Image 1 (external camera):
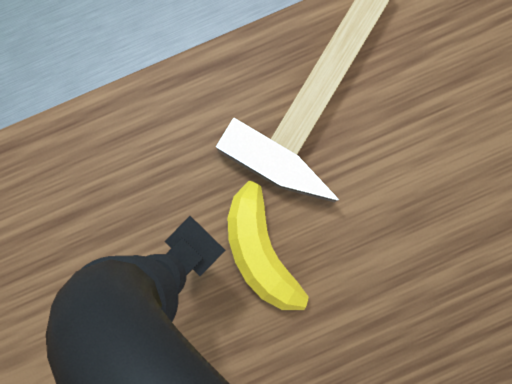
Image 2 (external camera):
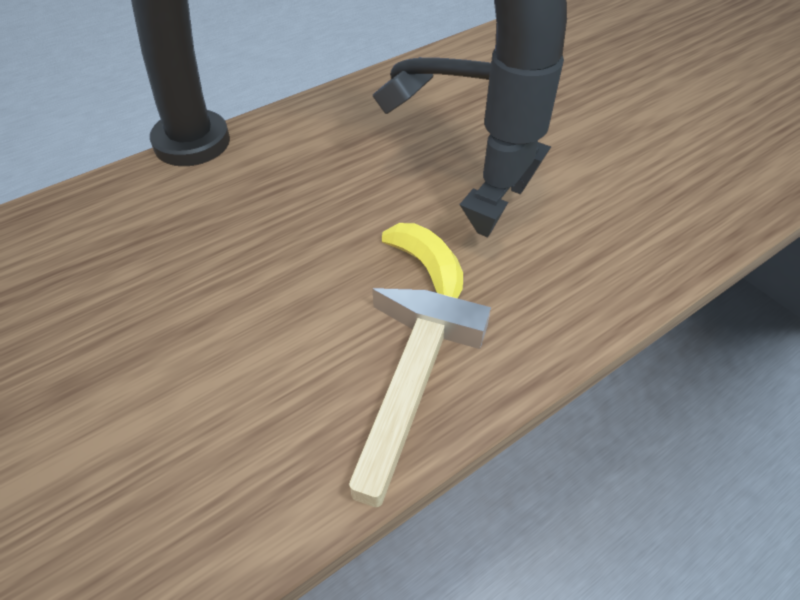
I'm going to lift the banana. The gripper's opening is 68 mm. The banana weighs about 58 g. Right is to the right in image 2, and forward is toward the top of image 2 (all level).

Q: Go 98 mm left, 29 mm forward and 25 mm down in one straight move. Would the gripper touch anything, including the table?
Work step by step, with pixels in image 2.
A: Path of the gripper's tip: (501, 212) to (403, 210)
Height above the table: 28 mm to 3 mm
After 52 mm, a finger hits the banana at (427, 232).
Answer: Yes
